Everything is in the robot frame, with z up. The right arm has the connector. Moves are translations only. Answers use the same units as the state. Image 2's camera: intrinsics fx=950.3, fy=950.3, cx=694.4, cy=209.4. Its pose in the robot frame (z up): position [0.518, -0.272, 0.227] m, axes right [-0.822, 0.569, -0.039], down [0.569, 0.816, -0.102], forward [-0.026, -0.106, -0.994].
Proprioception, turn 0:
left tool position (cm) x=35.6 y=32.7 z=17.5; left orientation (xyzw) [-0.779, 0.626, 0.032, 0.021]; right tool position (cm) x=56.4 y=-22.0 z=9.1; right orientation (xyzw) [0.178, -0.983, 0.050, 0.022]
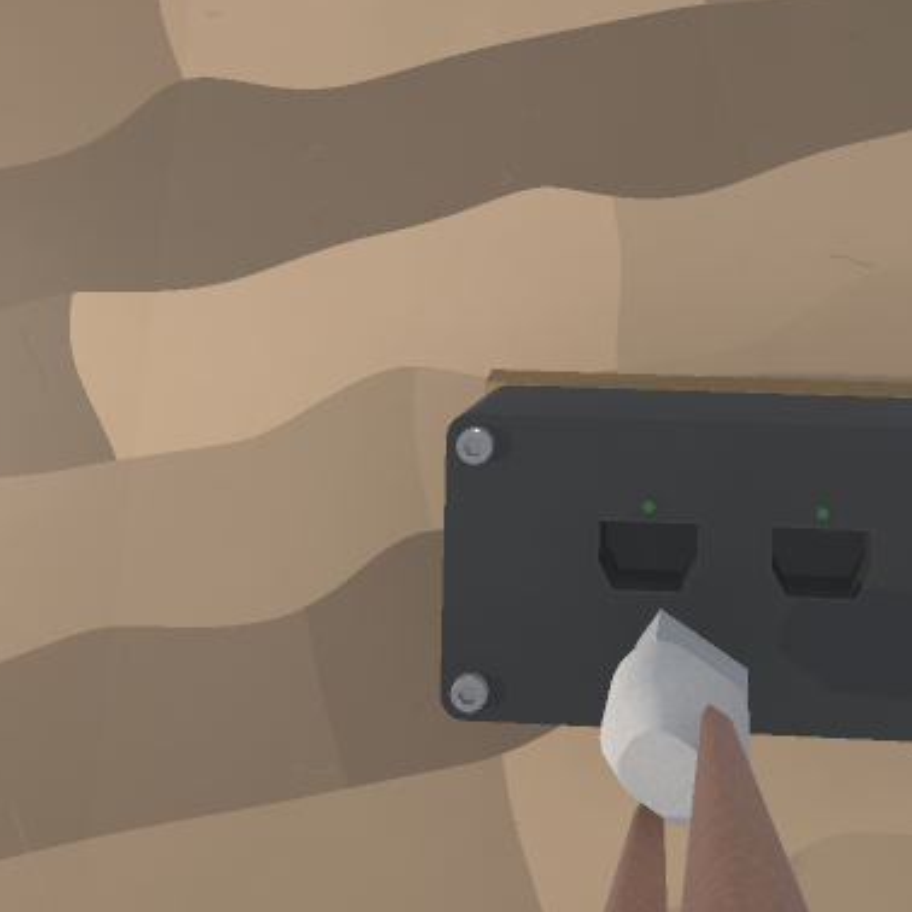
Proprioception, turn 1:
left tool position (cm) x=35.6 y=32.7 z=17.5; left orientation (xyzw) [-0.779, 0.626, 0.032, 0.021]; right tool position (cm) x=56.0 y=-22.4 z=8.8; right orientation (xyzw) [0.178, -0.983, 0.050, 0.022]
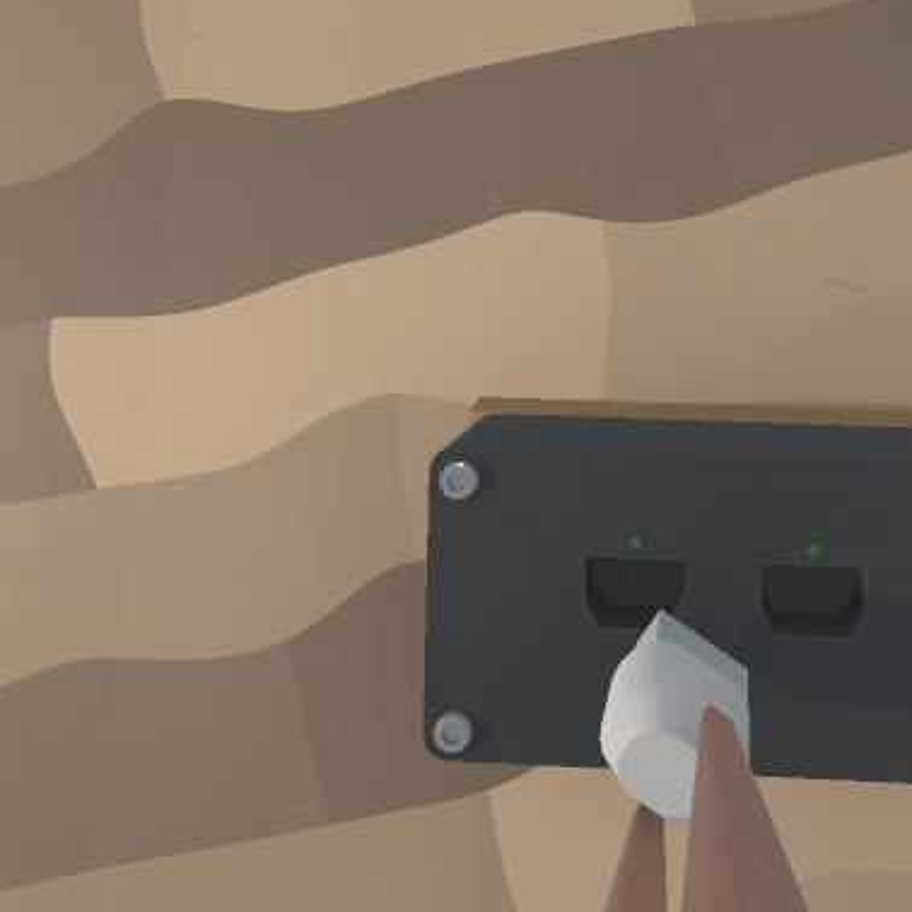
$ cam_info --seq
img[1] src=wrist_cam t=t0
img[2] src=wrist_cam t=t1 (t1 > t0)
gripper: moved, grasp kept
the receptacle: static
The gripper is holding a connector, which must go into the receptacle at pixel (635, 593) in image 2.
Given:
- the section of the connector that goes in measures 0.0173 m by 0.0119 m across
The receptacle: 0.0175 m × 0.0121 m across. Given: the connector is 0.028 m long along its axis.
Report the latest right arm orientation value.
[0.178, -0.983, 0.050, 0.022]
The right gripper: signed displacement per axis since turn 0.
x=-0.4 y=-0.4 z=-0.3
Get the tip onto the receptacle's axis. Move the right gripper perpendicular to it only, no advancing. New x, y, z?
x=56.2 y=-23.6 z=8.9
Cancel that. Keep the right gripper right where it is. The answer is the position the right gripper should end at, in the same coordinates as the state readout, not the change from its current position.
x=56.0 y=-22.4 z=8.8
